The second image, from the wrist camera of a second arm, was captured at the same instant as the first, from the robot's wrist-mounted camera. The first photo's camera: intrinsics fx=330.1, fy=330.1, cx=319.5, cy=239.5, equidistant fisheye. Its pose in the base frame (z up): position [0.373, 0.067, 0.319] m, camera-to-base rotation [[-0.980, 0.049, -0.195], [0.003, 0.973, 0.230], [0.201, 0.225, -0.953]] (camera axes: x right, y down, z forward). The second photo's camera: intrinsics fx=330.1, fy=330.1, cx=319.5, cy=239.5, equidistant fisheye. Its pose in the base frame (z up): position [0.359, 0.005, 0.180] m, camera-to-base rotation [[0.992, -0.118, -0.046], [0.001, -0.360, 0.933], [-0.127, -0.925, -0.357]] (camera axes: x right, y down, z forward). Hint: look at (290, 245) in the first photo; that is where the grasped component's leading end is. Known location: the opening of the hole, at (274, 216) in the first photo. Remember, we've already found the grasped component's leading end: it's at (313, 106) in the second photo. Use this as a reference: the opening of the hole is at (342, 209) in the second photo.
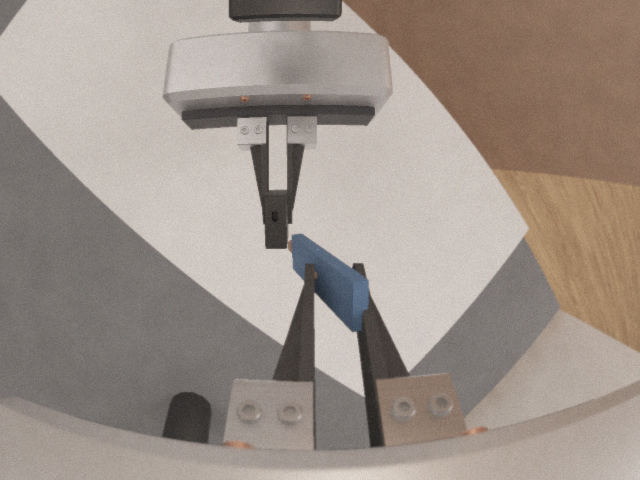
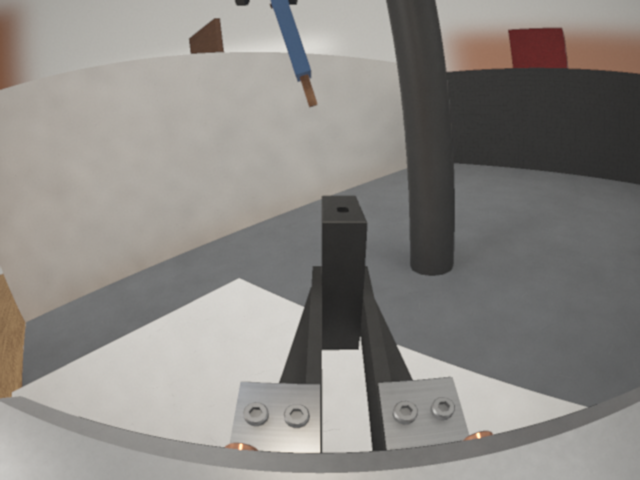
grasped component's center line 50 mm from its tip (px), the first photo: (340, 289)
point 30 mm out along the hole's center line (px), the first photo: (270, 227)
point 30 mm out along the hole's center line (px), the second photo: (344, 99)
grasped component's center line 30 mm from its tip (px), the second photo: (282, 13)
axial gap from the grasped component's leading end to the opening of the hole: 28.5 mm
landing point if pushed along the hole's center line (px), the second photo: (313, 201)
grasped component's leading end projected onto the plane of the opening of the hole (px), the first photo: (291, 232)
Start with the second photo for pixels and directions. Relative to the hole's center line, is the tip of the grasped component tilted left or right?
right
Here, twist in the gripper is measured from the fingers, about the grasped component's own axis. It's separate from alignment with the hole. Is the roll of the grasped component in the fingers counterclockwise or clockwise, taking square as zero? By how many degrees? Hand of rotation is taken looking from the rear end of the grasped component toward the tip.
counterclockwise, 1.1 deg
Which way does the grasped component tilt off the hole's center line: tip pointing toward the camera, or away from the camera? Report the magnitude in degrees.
toward, 1.4 deg
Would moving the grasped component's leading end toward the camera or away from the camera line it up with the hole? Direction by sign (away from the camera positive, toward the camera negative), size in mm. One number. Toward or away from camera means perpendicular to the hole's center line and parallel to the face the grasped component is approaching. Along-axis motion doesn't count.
-8.2
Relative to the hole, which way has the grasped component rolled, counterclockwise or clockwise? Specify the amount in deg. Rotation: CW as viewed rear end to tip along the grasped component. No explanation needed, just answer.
counterclockwise, 1.3 deg
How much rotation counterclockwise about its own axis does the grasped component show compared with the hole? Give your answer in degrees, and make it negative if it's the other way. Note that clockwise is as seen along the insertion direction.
1.3
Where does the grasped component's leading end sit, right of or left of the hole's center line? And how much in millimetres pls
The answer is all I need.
left, 8.4 mm
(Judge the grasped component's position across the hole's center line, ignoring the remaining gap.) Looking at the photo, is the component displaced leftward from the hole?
Yes
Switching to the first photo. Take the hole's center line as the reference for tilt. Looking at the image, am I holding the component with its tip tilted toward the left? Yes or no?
Yes
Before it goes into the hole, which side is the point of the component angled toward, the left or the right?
It's angled toward the left.
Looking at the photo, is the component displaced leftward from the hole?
No
